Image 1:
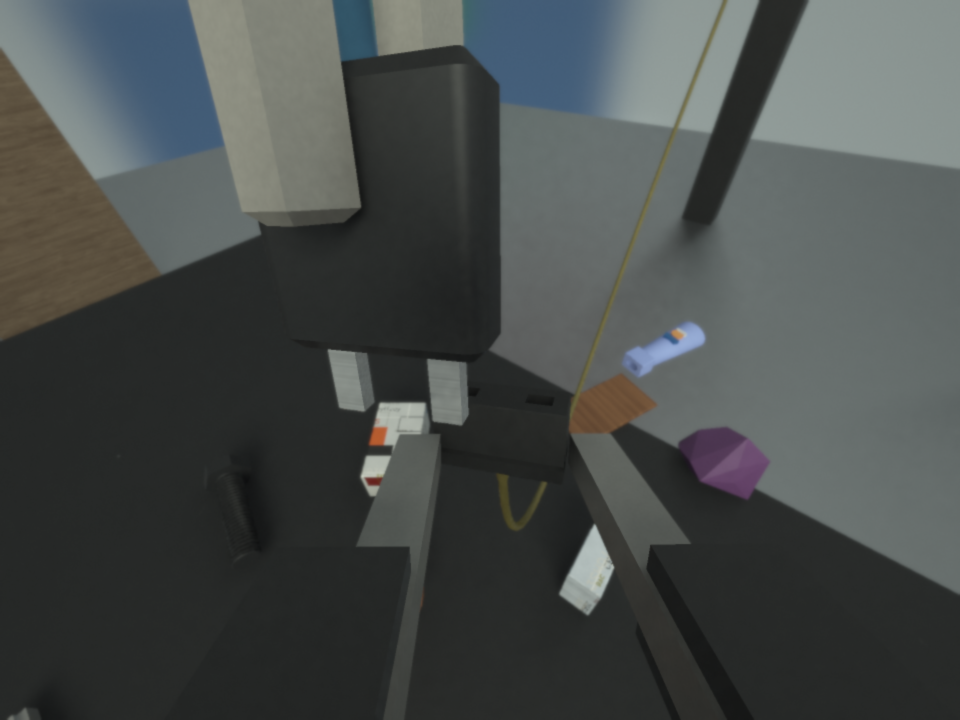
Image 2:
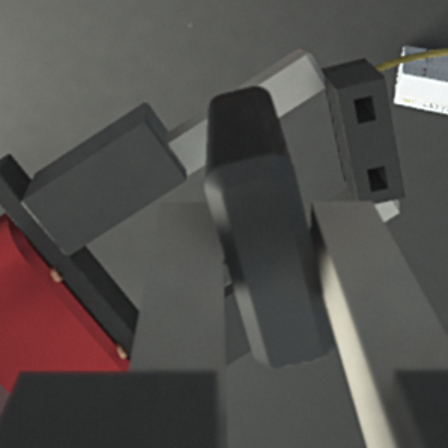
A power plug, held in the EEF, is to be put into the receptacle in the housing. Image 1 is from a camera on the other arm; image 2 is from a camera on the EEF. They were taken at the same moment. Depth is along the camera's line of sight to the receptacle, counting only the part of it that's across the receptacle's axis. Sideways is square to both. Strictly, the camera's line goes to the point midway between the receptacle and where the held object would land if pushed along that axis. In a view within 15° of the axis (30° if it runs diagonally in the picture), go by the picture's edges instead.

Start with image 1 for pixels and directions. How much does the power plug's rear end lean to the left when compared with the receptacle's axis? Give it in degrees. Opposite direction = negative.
0
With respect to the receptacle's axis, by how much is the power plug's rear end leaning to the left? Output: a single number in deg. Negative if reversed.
0
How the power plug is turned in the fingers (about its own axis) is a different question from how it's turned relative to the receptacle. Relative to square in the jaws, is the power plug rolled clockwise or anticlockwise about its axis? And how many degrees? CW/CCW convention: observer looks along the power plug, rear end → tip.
anticlockwise, 14°
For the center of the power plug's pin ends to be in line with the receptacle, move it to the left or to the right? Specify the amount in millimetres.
right, 24.6 mm
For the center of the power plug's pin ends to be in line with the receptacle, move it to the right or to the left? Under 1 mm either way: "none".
right
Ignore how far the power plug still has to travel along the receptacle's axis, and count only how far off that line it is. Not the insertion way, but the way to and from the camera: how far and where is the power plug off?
25.5 mm too close to the camera
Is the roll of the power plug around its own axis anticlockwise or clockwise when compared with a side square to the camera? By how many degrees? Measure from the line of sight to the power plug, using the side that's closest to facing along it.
clockwise, 31°
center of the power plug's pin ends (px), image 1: (402, 413)
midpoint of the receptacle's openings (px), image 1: (502, 395)
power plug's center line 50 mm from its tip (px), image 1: (368, 144)
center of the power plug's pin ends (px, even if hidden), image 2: (252, 142)
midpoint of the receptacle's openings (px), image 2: (371, 145)
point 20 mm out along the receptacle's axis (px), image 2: (392, 175)
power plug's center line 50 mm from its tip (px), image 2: (269, 245)
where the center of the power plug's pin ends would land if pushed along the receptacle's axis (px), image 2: (250, 127)
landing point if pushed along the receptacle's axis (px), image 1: (407, 456)
